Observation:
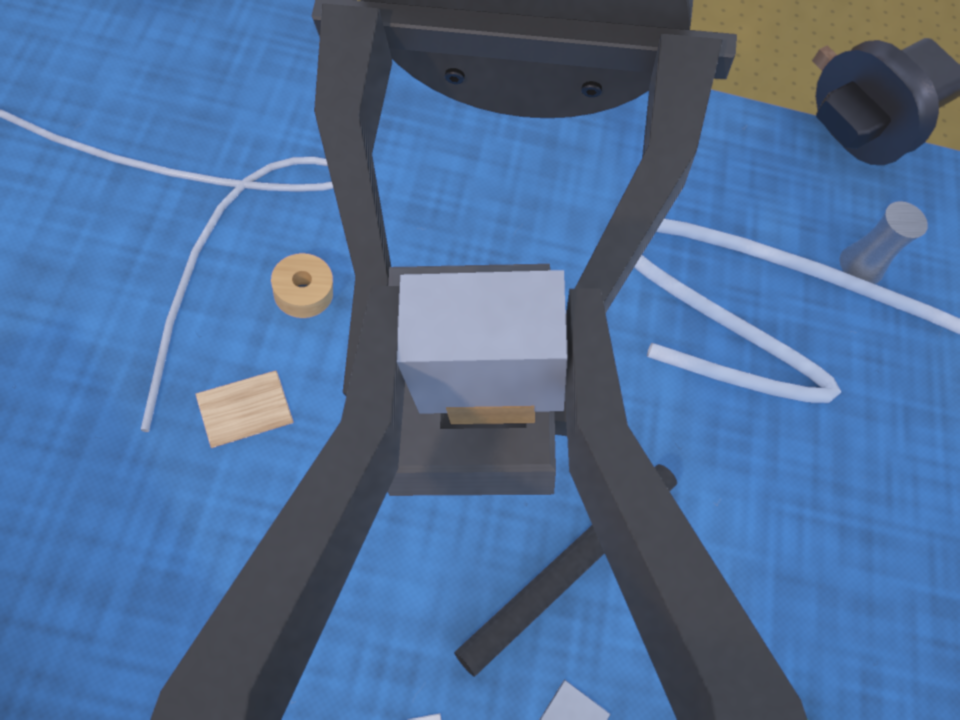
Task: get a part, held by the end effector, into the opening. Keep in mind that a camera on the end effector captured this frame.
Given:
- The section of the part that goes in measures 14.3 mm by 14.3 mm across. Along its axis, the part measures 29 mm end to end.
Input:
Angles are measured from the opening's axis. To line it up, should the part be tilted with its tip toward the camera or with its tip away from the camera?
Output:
Tilt it 2.9° with its tip toward the camera.
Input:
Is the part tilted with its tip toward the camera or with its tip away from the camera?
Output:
It's tilted 2.9° with its tip away from the camera.
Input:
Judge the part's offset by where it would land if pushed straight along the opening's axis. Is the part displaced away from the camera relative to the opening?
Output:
No
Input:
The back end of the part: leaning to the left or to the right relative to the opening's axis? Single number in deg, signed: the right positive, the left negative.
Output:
-1.2
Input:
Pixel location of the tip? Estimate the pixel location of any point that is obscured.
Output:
(493, 385)
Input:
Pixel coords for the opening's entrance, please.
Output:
(483, 388)
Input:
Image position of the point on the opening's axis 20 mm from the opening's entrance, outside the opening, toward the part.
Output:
(477, 340)
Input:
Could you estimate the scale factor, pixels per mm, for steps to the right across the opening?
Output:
5.4
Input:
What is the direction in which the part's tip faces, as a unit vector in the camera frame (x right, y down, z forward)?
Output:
[0.07, 0.36, 0.93]
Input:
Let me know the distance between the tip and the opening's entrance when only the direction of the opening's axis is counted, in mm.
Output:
8 mm
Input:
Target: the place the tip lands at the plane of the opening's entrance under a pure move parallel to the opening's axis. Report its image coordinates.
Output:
(495, 401)
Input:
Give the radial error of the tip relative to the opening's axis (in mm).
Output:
3 mm
